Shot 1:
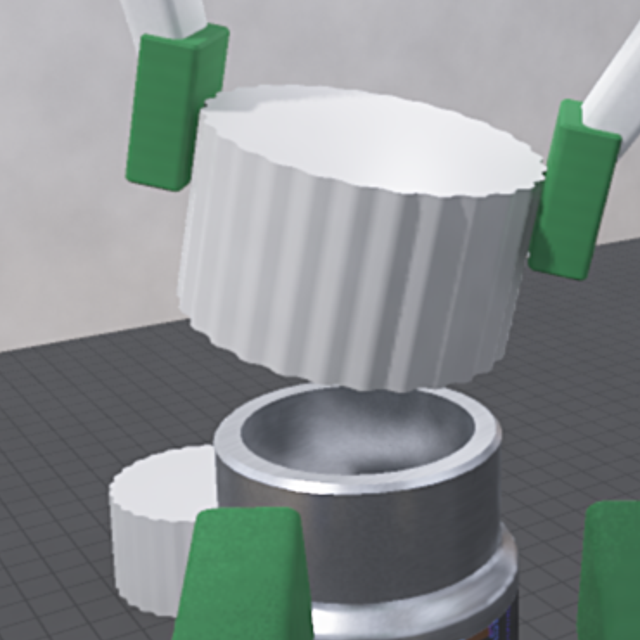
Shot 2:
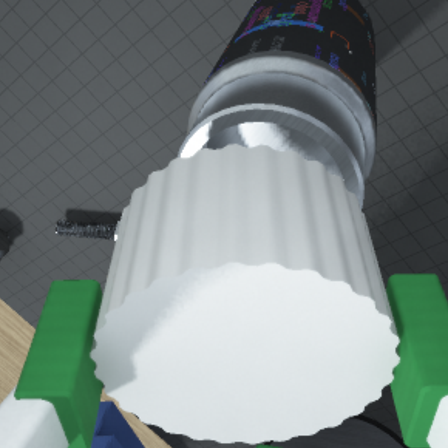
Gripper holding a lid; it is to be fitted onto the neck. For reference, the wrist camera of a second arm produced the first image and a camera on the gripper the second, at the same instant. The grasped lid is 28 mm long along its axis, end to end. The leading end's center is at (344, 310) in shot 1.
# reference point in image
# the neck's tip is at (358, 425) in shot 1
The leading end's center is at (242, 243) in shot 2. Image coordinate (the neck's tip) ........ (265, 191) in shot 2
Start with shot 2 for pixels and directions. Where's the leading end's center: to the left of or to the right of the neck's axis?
left

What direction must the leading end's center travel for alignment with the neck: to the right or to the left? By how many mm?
right, 1.7 mm

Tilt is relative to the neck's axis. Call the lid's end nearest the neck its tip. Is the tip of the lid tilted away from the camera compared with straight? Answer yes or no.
no

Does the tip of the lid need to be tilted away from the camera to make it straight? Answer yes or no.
yes

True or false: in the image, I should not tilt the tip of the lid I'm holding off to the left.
True

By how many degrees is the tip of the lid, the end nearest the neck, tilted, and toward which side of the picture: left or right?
13° to the left
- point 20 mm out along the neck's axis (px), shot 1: (355, 301)
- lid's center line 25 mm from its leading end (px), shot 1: (372, 154)
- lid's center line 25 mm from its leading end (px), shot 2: (244, 351)
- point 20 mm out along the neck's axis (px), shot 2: (249, 248)
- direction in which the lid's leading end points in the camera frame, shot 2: [0.00, -0.59, 0.81]
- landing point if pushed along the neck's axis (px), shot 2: (257, 192)
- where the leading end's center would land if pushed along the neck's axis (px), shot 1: (346, 426)
